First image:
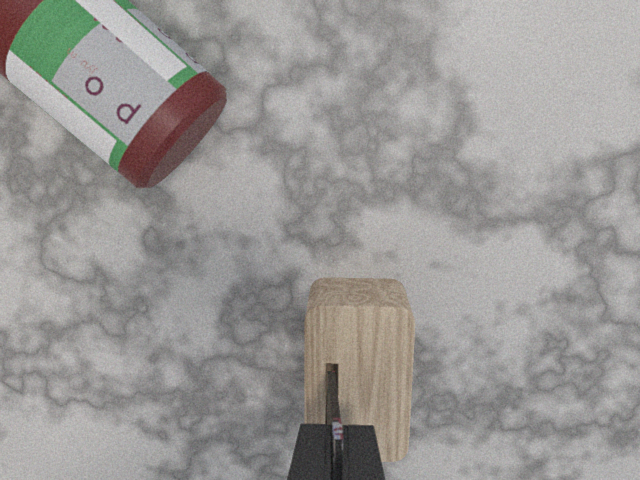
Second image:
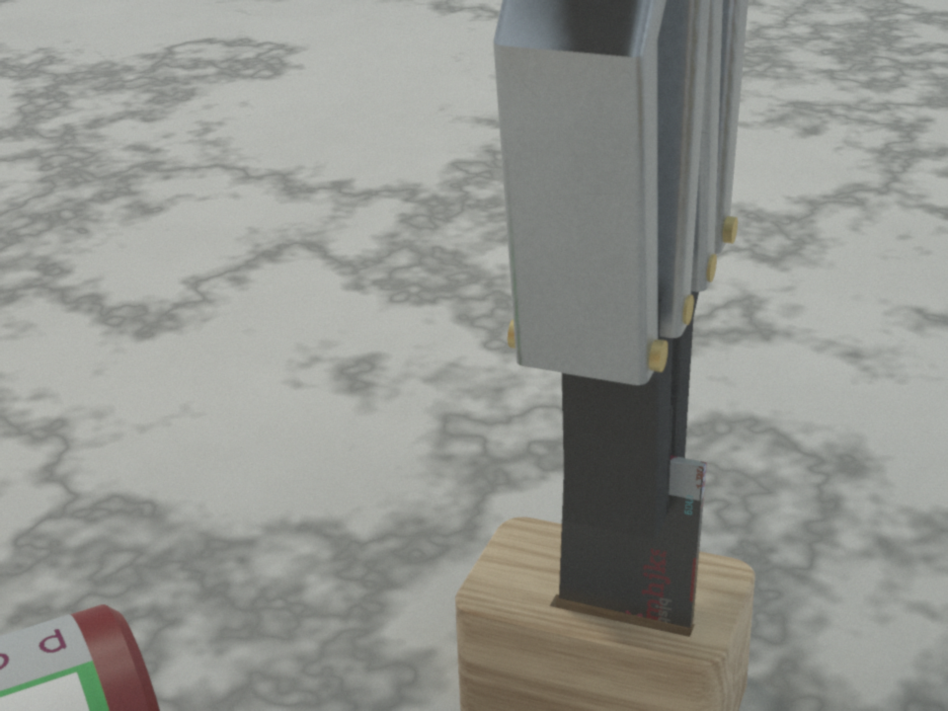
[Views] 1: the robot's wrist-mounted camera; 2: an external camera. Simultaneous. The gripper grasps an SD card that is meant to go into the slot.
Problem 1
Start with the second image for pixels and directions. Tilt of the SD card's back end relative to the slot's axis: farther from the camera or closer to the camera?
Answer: Farther
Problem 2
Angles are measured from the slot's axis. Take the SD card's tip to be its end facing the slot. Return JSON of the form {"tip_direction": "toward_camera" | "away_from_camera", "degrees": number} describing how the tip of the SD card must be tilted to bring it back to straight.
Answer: {"tip_direction": "away_from_camera", "degrees": 4}
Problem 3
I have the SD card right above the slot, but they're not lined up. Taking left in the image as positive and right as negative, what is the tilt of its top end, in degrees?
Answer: -2°
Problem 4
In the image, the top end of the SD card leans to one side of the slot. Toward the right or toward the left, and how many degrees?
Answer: Toward the right, 2°
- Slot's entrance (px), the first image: [331, 403]
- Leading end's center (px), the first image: [330, 407]
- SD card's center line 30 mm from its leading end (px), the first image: [337, 476]
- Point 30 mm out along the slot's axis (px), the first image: [329, 469]
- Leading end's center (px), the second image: [625, 610]
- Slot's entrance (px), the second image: [621, 615]
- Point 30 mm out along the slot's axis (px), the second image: [624, 473]
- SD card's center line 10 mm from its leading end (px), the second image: [628, 562]
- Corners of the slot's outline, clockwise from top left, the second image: [556, 593], [695, 623], [690, 637], [549, 606]
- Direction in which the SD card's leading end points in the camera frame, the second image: [-0.01, 0.90, 0.43]
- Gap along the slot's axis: 1 mm
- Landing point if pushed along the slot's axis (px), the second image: [625, 616]
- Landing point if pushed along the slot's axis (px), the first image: [330, 405]
